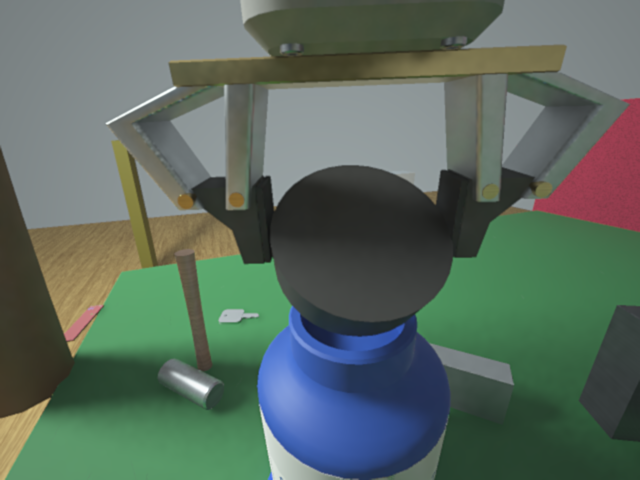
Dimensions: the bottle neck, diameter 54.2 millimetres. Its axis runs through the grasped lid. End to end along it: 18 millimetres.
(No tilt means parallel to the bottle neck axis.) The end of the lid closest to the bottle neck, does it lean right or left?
It leans left.
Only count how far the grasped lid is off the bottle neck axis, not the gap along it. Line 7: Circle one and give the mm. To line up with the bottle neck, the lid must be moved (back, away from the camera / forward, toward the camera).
Back, away from the camera, 4.1 mm
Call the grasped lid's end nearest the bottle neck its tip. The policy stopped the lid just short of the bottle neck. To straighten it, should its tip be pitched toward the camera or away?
Its tip should be pitched toward the camera.
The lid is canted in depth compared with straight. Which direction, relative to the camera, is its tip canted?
Away from the camera
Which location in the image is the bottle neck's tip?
(351, 311)
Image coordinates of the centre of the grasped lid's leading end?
(352, 256)
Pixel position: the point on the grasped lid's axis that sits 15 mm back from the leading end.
(360, 235)
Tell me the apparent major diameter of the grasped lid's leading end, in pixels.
159 px
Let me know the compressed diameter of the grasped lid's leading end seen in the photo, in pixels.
137 px
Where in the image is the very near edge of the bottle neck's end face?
(350, 359)
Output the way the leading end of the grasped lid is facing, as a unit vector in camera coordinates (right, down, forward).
[-0.07, 0.52, 0.85]
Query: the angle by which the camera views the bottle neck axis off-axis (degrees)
52 deg
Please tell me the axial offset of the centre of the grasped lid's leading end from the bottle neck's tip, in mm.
28.7 mm
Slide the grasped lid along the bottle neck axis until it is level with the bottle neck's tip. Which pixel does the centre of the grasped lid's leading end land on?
(352, 317)
